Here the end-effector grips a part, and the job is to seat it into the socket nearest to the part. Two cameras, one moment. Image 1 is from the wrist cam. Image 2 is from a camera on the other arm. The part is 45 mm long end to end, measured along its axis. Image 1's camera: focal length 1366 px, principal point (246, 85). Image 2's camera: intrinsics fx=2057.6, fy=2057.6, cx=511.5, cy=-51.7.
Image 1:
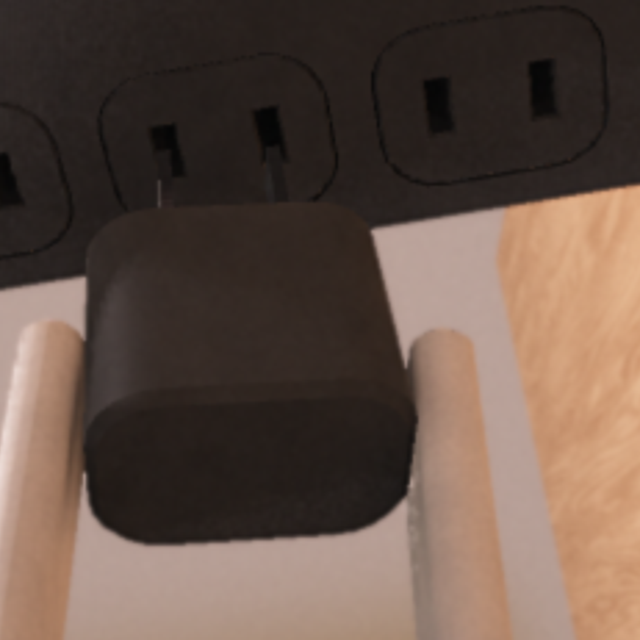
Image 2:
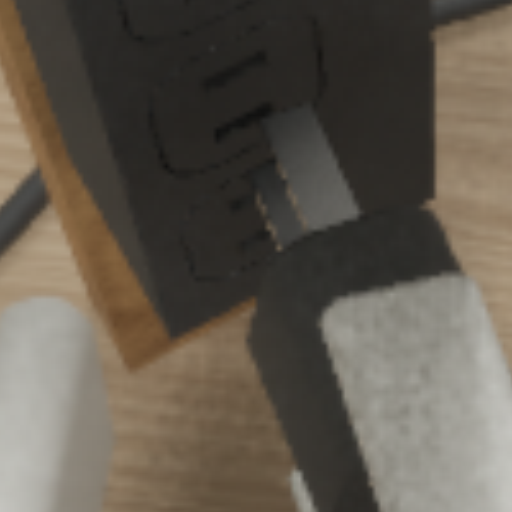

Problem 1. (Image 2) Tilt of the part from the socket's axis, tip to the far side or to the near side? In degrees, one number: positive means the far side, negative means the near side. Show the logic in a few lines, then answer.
Tip at (276, 138)
20 mm back along its center line: (340, 283)
If it were straight, that would be at (359, 271)
The difference has a component of 1.2 px to the far side
At about 3.15 px/mm, that's 1.2 / 3.15 = 0.4 mm
Its rear end leans asin(0.4 / 20) = 1° that way, so its tip points to the near side
Answer: -1

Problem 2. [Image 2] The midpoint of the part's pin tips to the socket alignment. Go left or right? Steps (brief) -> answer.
Tip at (276, 138), socket at (239, 97)
Gap along the axis ≈ 7.2 mm
Pushed straight in, it lands at (248, 93)
Its miss has a component of 9.7 px right
Scale that way ≈ 8.35 px/mm
Offset = 9.7 / 8.35 = 1.2 mm
Answer: Left

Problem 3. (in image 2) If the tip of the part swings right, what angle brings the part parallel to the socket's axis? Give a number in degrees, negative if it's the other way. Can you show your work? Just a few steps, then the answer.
Tip at (276, 138)
20 mm back along its center line: (340, 283)
If it were straight, that would be at (359, 271)
The difference has a component of 21.9 px left
At about 8.77 px/mm, that's 21.9 / 8.77 = 2.5 mm
Its rear end leans asin(2.5 / 20) = 7° that way, so its tip points right
Answer: -7

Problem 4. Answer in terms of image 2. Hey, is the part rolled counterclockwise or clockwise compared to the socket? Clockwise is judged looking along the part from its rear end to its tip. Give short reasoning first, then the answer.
Across its tip, its midline runs from (252, 145) to (300, 131)
Matched to the socket, that would run from (251, 148) to (301, 128)
So it's rolled about 11° clockwise
Answer: Clockwise

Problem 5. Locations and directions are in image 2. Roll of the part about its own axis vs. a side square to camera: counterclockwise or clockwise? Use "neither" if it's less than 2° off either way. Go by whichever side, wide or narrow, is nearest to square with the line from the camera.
Clockwise
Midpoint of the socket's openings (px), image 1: (219, 145)
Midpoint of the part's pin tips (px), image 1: (217, 167)
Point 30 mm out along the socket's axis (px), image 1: (221, 294)
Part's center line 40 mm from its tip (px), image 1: (248, 431)
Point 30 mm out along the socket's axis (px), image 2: (362, 296)
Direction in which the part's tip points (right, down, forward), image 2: [-0.42, -0.79, 0.44]
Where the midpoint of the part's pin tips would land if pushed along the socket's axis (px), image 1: (217, 136)
